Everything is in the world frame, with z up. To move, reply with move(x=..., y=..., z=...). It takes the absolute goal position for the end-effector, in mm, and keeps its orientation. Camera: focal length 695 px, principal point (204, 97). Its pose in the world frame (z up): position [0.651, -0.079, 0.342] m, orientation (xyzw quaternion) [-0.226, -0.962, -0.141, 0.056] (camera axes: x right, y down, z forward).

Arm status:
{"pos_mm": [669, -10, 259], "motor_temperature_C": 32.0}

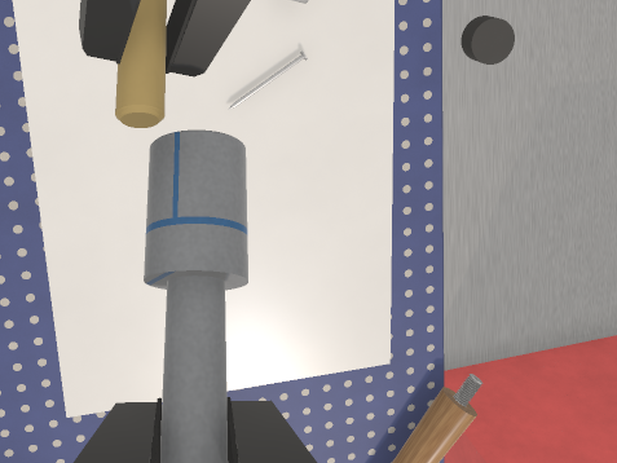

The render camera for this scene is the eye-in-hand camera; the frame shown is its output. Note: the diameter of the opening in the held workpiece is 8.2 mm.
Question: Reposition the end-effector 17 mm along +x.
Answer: move(x=686, y=-10, z=259)

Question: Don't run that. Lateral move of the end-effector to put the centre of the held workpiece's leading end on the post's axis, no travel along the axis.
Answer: move(x=675, y=-19, z=264)
